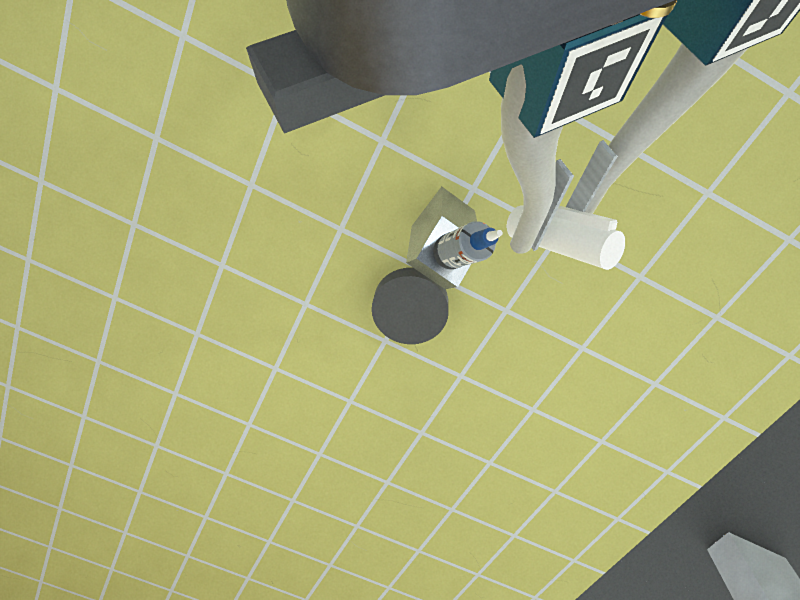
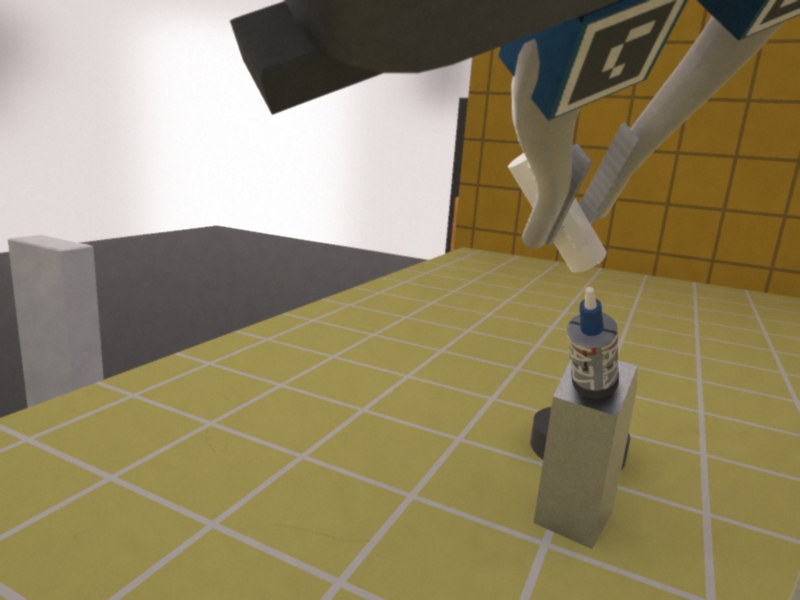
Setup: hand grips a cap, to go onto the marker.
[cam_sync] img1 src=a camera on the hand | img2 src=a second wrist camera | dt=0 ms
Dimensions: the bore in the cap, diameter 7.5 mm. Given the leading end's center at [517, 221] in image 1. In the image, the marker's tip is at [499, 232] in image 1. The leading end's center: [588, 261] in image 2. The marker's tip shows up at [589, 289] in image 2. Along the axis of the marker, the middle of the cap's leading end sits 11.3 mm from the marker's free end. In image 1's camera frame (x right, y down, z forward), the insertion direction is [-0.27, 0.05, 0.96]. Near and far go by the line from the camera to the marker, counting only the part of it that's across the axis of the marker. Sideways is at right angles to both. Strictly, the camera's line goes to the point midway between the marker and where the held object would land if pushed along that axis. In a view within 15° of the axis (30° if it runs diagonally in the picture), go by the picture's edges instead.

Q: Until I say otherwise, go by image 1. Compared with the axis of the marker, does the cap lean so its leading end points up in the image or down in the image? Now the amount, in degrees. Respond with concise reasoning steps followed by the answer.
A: Leading end at [517, 221]
30 mm back along its center line: [608, 249]
If it were straight, that would be at [582, 196]
The difference has a component of 60.0 px down in the image
At about 4.21 px/mm, that's 60.0 / 4.21 = 14.3 mm
Its tail end leans asin(14.3 / 30) = 28° that way, so its leading end points up in the image
Final answer: 28 deg up
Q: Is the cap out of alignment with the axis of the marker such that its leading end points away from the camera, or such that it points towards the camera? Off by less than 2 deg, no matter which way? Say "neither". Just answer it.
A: Towards
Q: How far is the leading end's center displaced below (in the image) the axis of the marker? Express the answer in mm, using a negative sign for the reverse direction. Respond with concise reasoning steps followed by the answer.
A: Leading end at [517, 221], marker at [499, 232]
Gap along the axis ≈ 11.3 mm
Pushed straight on, it lands at [499, 228]
Its miss has a component of 3.8 px up in the image
Scale that way ≈ 3.23 px/mm
Offset = 3.8 / 3.23 = 1.2 mm
Final answer: -1.2
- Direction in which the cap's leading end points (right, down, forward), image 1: [-0.56, -0.34, 0.75]
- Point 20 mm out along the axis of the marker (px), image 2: [585, 232]
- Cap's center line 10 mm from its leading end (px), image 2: [569, 229]
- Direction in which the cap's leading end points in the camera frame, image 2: [0.56, 0.79, 0.26]
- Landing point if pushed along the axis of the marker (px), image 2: [590, 292]
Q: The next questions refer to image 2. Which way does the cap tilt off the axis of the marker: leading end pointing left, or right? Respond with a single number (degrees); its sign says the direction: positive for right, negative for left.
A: +24
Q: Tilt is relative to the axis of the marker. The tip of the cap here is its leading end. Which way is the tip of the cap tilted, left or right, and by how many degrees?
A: Right, 24 degrees
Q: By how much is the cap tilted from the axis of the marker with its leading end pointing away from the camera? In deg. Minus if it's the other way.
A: -20
